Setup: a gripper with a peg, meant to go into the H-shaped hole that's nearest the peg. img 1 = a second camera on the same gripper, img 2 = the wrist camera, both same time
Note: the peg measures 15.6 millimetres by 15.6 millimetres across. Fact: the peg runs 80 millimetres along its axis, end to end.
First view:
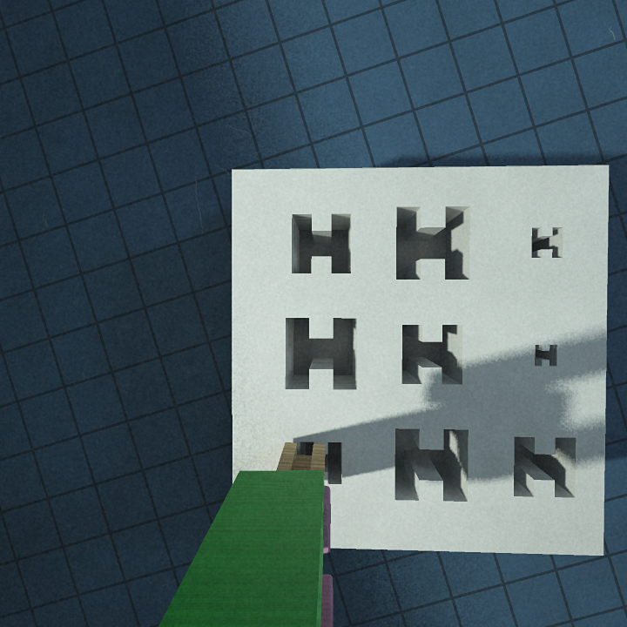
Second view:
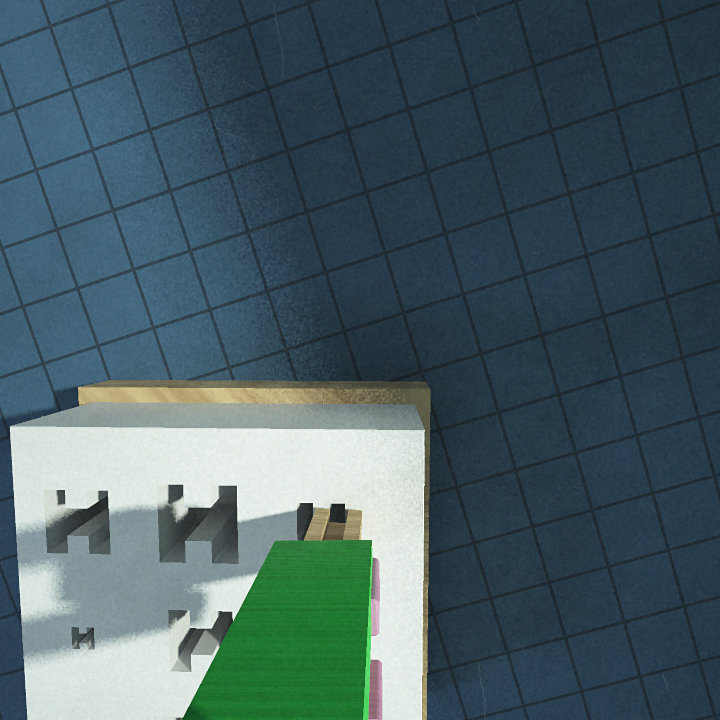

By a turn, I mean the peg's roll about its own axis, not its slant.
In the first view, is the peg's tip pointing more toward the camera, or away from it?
away

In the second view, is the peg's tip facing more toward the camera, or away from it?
away

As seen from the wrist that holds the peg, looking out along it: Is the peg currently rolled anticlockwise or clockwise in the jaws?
clockwise
